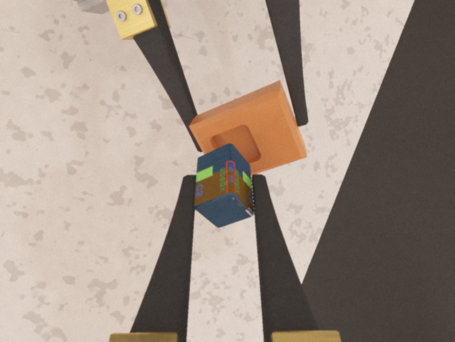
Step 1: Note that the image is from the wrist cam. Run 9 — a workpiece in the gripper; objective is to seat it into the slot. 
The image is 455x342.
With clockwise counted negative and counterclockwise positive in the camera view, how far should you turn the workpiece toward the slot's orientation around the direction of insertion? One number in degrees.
-5°
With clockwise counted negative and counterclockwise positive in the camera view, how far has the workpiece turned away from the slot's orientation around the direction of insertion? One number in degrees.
+5°
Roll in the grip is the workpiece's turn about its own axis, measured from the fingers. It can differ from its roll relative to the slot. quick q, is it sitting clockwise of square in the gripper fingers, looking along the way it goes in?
no
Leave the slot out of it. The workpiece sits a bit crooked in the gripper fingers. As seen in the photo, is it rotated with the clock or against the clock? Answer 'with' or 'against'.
against
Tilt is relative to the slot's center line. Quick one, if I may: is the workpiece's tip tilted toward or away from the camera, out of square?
Toward
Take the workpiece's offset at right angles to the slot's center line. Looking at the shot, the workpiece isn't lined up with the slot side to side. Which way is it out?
Left
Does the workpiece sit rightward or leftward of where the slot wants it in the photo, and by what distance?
Leftward, 3.3 mm
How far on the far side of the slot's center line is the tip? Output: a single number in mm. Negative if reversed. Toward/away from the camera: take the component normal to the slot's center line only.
+1.3
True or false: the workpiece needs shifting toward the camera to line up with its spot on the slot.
True
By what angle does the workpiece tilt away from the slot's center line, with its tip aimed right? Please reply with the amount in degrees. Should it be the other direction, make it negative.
-12
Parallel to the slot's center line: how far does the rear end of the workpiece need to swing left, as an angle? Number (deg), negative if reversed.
+12
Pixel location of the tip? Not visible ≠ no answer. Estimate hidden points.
(224, 161)
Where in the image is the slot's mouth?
(235, 148)
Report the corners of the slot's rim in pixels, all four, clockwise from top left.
(208, 137), (246, 122), (262, 158), (226, 171)
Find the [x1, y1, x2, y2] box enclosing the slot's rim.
[208, 122, 262, 171]
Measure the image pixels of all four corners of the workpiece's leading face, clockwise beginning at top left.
(198, 157), (230, 142), (249, 165), (218, 178)
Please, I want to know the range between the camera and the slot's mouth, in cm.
14.5 cm
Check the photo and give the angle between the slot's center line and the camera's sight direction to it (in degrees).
27°
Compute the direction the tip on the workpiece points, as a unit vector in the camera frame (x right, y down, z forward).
[-0.01, -0.74, 0.67]
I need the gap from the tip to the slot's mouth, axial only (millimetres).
12.2 mm
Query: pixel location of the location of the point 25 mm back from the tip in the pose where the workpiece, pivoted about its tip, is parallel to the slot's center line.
(214, 194)
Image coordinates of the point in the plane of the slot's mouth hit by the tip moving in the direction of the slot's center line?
(228, 149)
